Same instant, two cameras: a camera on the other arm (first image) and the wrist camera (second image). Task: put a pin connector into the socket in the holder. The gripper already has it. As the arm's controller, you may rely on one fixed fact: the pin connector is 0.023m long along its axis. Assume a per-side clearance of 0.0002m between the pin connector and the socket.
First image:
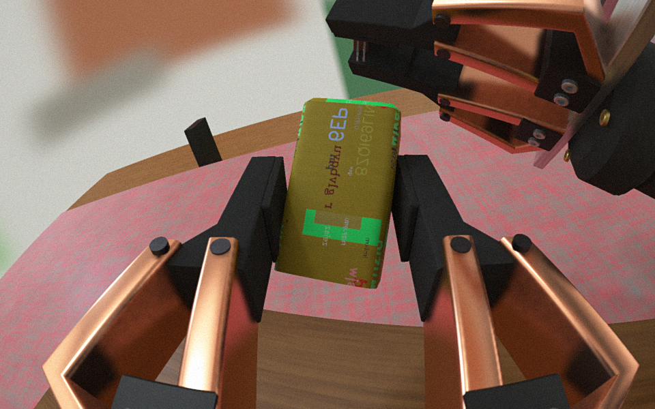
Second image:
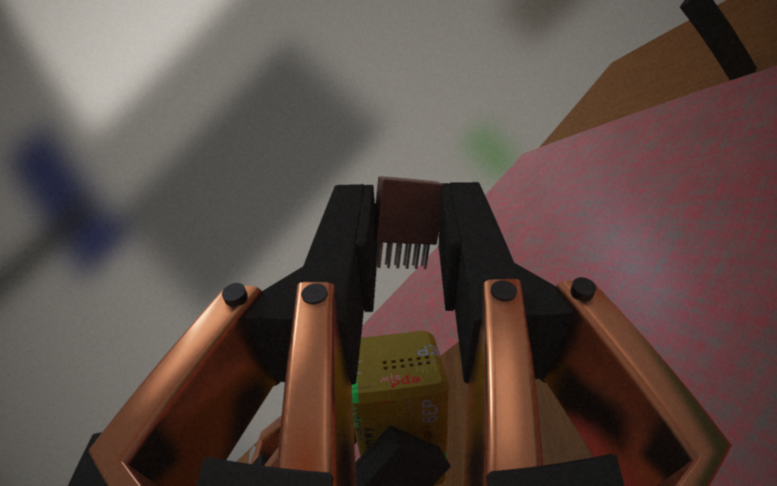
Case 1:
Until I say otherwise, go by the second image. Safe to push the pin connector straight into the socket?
No. Swing the pin connector's back end 11° left and 8° toward the camera, pivoting on its tip. Roll it 8° clockwise, as seen from its back end. Shift the pin connector 0.51 cm toward the camera. Then slide it straight in.
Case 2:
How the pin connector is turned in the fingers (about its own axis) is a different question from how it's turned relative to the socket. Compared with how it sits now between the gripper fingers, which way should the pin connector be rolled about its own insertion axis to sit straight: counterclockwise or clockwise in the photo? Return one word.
clockwise
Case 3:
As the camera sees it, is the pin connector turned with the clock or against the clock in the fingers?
against
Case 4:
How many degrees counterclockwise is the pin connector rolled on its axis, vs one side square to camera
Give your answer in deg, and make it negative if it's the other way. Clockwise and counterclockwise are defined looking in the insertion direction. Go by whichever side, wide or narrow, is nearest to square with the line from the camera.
17
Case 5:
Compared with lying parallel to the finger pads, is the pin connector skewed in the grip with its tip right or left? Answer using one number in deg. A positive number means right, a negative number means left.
-8
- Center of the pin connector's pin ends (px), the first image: (360, 49)
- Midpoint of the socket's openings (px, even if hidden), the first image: (364, 120)
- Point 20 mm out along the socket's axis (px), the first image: (371, 70)
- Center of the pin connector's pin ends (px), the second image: (401, 266)
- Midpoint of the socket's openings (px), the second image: (406, 362)
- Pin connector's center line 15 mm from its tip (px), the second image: (407, 211)
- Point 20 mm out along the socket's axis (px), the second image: (402, 306)
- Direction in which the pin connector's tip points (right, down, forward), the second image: [-0.11, 0.96, 0.27]
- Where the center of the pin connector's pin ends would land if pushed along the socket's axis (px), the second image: (406, 351)
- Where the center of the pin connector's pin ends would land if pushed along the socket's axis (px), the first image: (350, 119)
